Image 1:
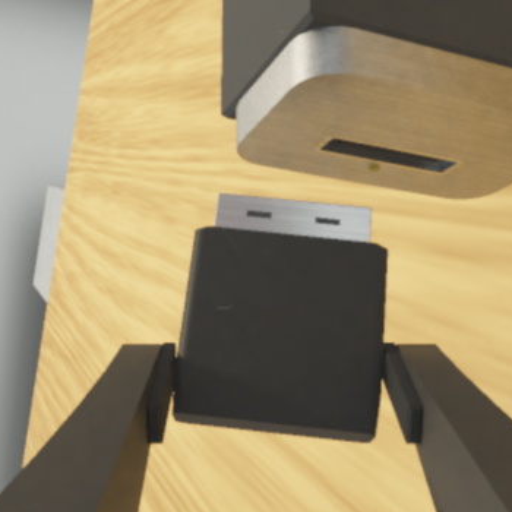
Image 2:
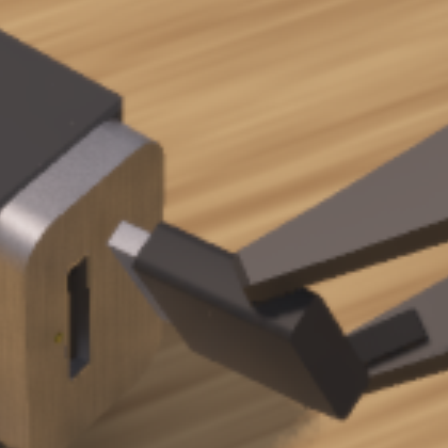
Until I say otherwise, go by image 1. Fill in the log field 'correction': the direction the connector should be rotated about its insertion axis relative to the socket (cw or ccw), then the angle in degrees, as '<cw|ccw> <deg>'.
cw 23

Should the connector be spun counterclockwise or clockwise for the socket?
Clockwise

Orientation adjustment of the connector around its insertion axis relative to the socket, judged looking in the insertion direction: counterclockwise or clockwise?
clockwise

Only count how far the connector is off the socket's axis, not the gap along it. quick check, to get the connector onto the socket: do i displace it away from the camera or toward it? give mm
away from the camera, 10 mm

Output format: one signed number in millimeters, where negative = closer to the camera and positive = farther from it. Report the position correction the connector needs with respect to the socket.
10

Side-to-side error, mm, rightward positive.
-17 mm

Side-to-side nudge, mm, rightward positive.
17 mm

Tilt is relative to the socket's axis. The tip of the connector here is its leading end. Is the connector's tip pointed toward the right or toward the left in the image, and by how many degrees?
Toward the right, 6°

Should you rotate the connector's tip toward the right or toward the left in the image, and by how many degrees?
Toward the left, 6°

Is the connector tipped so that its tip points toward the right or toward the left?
Its tip points toward the right.

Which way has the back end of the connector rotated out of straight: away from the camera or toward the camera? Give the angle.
Toward the camera, 3°
